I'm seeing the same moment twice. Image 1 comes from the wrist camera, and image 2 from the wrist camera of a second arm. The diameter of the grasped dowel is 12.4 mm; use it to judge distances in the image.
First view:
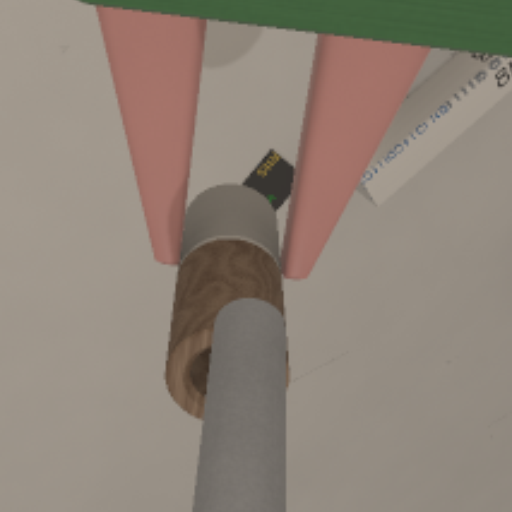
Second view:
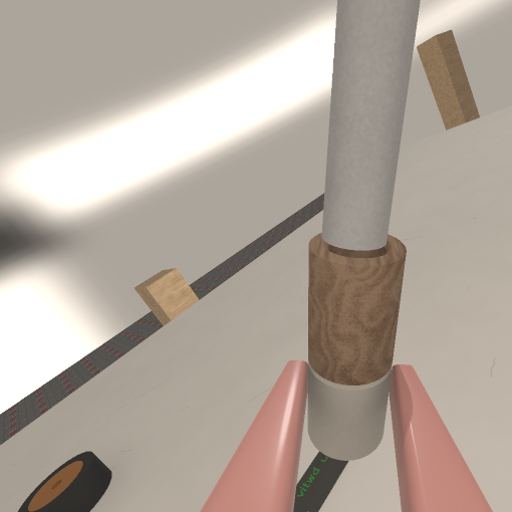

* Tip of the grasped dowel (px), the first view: [249, 327]
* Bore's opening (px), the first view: [227, 378]
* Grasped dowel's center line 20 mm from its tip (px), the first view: [245, 404]
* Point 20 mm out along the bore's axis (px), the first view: [225, 451]
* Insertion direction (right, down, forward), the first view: [0.01, -0.54, 0.84]
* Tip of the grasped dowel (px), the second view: [354, 238]
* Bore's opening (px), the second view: [357, 243]
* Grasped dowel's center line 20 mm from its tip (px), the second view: [365, 127]
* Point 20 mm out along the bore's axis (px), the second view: [363, 161]
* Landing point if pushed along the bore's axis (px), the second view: [351, 277]
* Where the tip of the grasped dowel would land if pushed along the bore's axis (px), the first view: [249, 300]
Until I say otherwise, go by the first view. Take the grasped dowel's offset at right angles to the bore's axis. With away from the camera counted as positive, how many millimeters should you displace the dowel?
18 mm
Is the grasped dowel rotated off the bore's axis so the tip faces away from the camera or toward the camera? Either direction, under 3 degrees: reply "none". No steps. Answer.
none
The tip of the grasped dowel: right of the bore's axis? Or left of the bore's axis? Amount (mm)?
Right, 4 mm
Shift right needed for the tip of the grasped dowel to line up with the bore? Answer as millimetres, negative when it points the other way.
-4
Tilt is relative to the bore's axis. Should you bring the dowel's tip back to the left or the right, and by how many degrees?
The left, 3°
